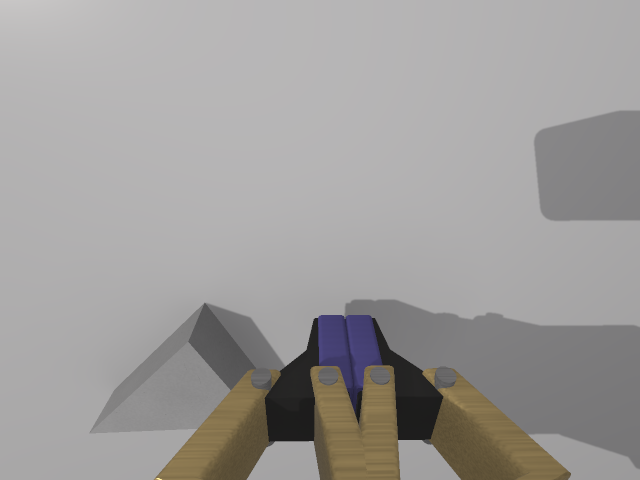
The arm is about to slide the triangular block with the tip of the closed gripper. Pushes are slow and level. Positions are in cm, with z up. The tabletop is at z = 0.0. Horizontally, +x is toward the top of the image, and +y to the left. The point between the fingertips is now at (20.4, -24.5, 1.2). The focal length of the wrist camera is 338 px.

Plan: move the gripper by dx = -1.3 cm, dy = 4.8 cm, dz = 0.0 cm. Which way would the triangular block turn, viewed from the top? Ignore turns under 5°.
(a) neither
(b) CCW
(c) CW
b
